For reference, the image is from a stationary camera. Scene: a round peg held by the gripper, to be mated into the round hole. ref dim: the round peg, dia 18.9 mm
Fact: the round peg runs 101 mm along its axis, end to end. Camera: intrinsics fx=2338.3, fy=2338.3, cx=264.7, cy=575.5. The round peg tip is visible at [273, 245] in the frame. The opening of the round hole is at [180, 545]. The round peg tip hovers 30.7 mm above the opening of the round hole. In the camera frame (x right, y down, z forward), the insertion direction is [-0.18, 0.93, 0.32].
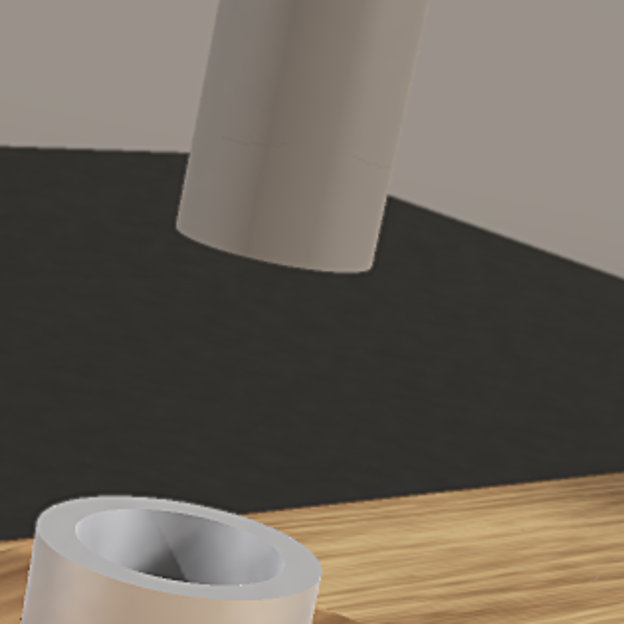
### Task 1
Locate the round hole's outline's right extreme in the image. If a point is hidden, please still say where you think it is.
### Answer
[284, 565]
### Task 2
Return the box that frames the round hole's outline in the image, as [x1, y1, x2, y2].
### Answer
[75, 509, 283, 585]
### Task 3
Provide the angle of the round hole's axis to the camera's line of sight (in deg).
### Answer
72
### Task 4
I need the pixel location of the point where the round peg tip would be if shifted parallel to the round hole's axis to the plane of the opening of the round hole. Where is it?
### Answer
[217, 549]
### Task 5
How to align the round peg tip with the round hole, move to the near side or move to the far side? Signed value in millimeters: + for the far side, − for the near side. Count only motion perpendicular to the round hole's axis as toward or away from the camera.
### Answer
-0.9
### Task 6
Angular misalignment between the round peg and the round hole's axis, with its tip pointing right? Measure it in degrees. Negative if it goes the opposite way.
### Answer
-1
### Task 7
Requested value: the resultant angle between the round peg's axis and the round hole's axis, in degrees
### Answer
2
